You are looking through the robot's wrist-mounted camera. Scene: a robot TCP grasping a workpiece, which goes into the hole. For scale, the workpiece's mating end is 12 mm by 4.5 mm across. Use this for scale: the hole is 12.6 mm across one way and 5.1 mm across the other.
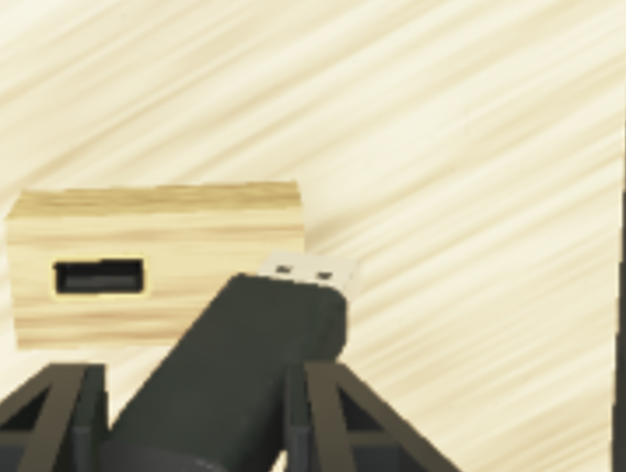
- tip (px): (317, 269)
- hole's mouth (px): (99, 277)
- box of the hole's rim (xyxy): [52, 257, 145, 296]
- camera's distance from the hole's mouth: 18.0 cm
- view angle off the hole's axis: 19°
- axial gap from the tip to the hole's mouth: 10.7 mm
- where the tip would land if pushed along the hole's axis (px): (312, 245)
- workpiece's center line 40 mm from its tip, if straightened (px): (341, 392)
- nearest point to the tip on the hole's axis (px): (91, 302)

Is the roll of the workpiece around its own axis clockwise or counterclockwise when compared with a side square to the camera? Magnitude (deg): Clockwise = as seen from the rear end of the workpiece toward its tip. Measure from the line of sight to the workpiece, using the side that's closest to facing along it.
counterclockwise, 31°

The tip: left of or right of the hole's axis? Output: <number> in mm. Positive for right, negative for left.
29.1

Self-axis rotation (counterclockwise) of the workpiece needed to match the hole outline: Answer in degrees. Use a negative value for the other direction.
2

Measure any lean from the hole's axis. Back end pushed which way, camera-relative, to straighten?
Toward the camera.

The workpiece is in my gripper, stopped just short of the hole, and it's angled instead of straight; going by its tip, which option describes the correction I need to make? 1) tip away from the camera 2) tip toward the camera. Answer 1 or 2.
1

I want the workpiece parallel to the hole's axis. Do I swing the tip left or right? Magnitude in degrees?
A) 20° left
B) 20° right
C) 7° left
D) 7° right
A

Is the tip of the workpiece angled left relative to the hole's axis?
no

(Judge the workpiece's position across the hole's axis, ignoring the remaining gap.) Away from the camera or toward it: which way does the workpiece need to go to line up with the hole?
away

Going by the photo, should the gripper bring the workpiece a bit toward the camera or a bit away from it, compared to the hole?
A bit away from the camera, 6.7 mm.
